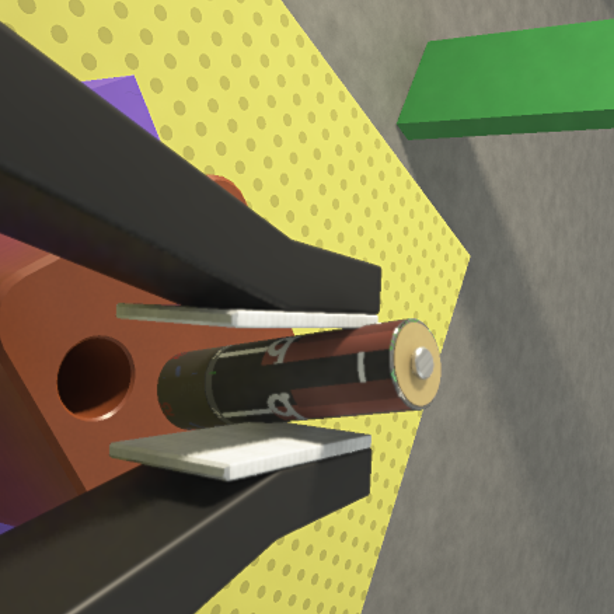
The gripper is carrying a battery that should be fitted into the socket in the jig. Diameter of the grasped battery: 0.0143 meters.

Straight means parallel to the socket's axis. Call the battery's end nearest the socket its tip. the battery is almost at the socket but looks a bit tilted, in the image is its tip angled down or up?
its tip is angled down.
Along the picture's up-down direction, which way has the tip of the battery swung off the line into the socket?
Downward
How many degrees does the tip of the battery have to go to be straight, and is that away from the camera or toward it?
3°, toward the camera
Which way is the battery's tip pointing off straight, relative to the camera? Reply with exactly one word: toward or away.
away
